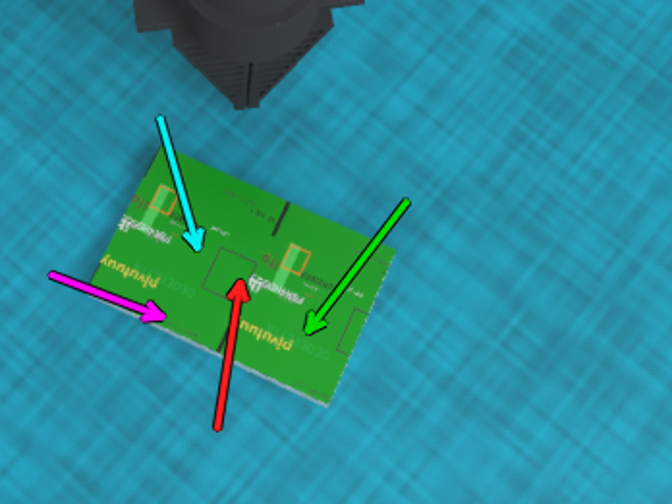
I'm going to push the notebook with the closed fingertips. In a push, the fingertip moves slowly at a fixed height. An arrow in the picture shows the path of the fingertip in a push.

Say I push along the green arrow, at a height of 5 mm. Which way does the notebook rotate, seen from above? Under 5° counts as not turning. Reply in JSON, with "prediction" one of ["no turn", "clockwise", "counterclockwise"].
{"prediction": "clockwise"}
